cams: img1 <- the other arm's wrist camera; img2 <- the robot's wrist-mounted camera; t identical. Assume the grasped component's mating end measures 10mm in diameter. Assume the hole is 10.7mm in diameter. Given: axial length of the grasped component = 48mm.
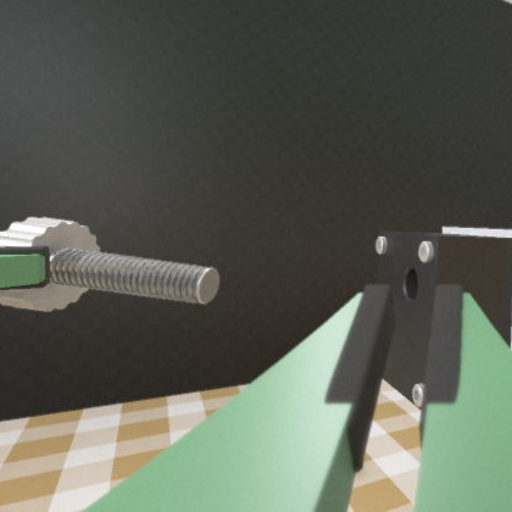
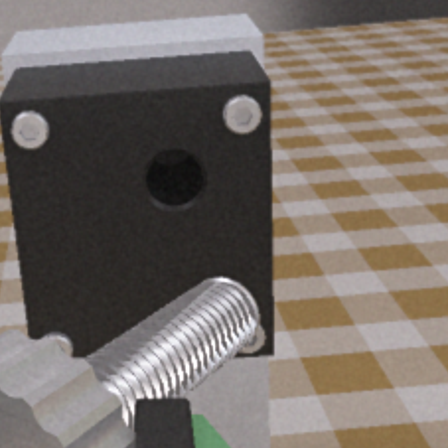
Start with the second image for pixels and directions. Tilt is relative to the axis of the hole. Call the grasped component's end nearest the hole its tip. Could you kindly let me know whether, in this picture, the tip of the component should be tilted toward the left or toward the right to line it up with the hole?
The tip should be tilted toward the left.
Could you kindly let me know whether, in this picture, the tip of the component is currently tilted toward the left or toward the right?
The tip is tilted toward the right.
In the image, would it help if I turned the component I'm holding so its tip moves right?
No
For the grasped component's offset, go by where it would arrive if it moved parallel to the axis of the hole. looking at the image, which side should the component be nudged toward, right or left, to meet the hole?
left
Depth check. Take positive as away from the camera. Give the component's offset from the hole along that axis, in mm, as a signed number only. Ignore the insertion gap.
-1.3
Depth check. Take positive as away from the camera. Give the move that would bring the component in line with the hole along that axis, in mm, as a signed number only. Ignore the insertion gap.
+1.3
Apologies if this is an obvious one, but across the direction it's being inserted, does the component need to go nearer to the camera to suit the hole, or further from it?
further
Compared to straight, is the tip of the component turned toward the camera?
No
